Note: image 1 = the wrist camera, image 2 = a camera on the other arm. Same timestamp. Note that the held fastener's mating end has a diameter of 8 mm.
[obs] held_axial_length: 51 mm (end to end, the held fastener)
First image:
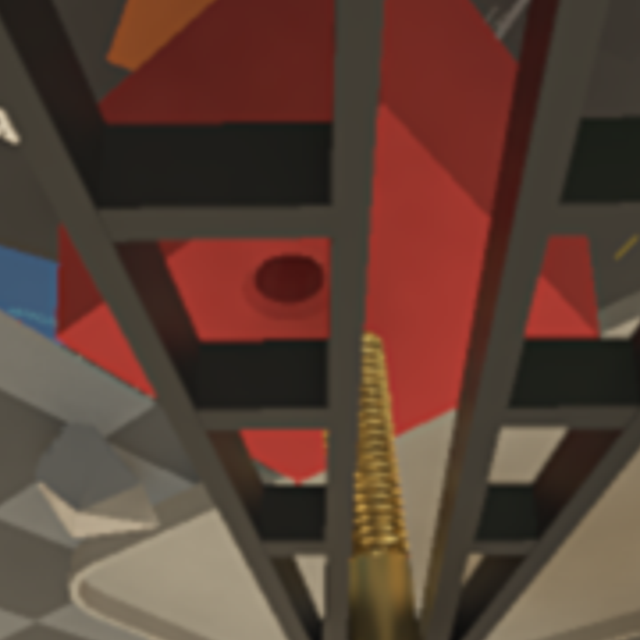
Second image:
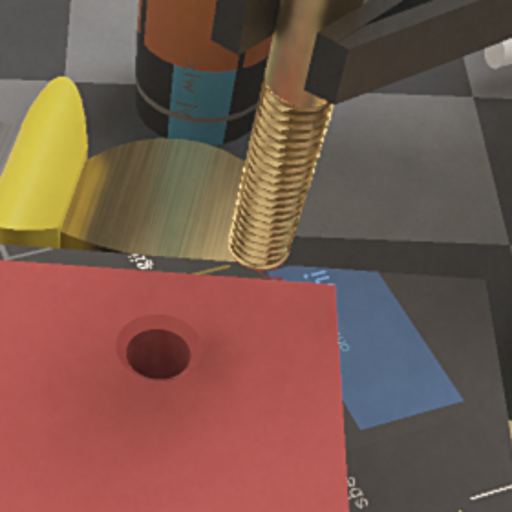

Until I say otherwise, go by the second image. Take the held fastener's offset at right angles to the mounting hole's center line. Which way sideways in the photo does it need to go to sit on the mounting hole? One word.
left
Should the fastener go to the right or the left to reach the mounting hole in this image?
The left
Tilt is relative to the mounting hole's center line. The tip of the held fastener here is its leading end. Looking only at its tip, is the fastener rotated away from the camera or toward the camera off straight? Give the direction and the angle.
Away from the camera, 5°
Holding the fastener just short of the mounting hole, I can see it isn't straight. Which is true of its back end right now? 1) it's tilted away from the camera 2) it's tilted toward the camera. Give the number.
2
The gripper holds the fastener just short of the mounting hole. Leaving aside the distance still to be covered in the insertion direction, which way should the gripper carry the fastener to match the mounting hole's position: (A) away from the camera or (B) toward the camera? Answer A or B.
B
